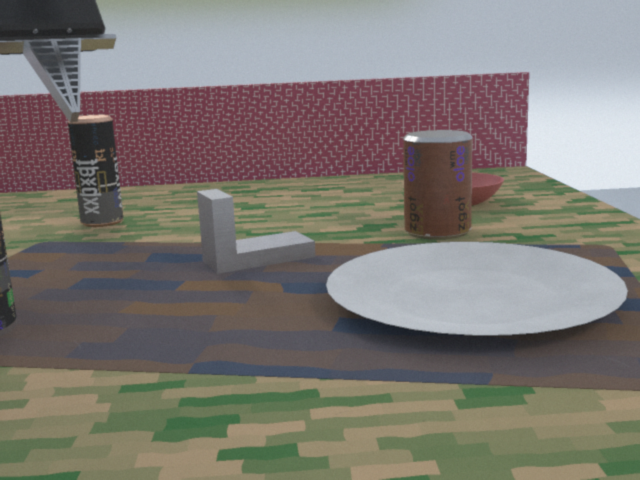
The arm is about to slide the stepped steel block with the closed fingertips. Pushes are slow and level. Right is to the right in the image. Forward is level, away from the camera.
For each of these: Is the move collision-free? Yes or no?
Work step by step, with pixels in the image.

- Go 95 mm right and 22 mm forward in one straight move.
Path of the gripper's tip: (74, 117) to (173, 111)
Height above the table: 149 mm to 149 mm
Nothing is in the way.
Answer: Yes
